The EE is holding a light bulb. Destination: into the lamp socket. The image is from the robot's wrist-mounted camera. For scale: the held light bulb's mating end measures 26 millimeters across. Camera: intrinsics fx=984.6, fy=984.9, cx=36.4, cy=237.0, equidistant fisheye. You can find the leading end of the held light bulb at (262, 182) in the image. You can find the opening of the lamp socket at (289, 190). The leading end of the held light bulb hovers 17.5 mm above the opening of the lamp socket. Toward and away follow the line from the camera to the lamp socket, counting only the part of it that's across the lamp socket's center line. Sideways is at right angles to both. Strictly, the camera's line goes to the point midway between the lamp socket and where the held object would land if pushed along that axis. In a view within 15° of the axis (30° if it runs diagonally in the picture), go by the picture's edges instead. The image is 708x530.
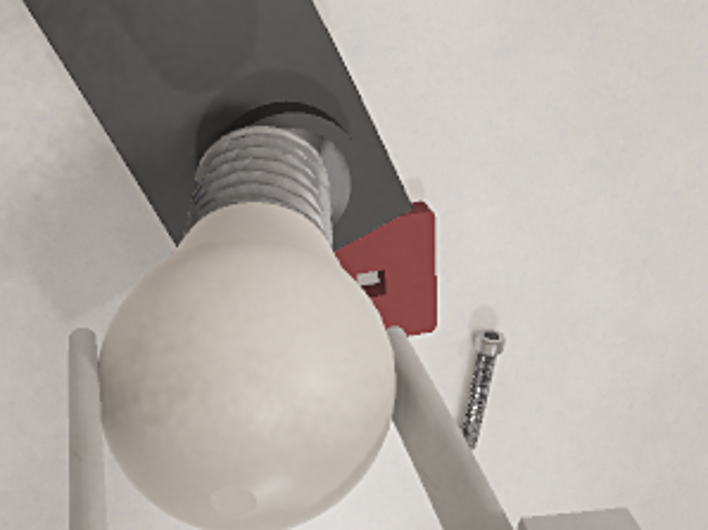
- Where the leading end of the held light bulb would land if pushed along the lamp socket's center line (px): (245, 150)
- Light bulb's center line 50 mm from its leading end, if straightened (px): (326, 311)
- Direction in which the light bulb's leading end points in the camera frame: [0.22, -0.59, 0.78]

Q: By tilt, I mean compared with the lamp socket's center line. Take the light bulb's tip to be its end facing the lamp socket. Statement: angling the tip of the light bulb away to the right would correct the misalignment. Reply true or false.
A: false

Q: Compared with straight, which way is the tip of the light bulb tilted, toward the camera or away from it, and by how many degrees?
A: Toward the camera, 4°

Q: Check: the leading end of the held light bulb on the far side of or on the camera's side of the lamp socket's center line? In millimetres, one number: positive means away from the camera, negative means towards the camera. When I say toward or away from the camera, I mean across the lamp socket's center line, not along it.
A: -12.5

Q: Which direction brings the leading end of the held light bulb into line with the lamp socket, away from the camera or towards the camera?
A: Away
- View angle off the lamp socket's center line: 26°
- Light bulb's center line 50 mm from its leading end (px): (247, 366)
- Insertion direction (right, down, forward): [0.02, -0.42, 0.91]
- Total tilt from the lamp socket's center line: 17°
